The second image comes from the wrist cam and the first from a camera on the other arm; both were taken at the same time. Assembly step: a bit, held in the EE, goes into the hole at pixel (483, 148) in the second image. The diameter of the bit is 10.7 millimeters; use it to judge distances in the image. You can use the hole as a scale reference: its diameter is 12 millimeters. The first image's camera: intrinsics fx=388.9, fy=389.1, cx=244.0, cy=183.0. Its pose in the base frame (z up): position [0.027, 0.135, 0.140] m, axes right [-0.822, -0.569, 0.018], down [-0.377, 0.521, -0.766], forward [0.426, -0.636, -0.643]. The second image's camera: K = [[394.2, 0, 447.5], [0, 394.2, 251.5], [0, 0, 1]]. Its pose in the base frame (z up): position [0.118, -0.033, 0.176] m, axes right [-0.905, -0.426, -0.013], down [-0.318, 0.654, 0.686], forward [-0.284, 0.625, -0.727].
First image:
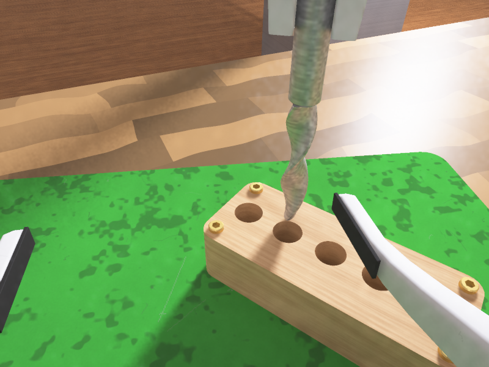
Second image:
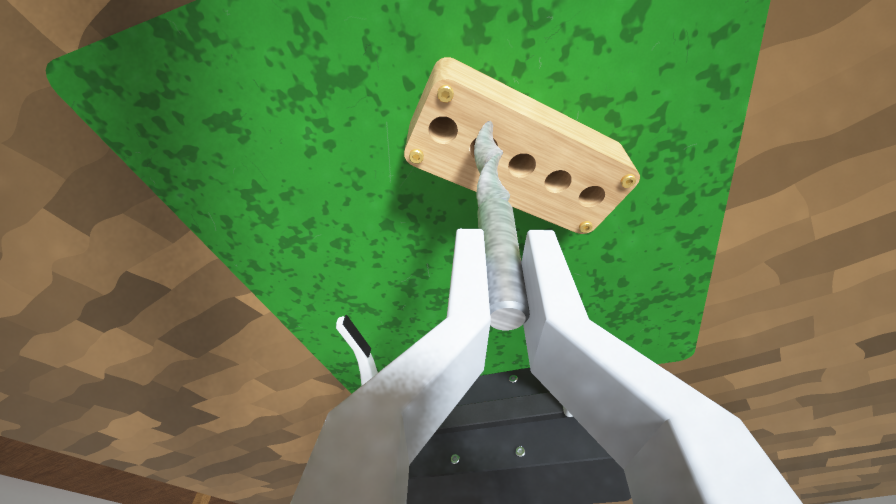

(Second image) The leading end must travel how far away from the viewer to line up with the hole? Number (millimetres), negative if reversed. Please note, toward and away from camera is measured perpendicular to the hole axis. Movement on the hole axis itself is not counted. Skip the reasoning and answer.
8.3

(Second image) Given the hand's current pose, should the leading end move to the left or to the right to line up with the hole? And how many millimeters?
1.7 mm left

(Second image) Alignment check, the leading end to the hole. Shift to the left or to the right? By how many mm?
1.7 mm left
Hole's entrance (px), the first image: (287, 231)
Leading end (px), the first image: (290, 211)
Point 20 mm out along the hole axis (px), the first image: (292, 194)
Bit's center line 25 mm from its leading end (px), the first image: (296, 163)
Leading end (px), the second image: (486, 133)
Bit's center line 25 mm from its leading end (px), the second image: (489, 166)
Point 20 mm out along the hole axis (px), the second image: (486, 174)
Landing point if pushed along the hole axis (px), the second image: (485, 129)
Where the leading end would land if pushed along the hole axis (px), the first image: (289, 217)

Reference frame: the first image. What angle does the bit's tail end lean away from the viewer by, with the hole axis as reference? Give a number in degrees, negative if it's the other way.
0
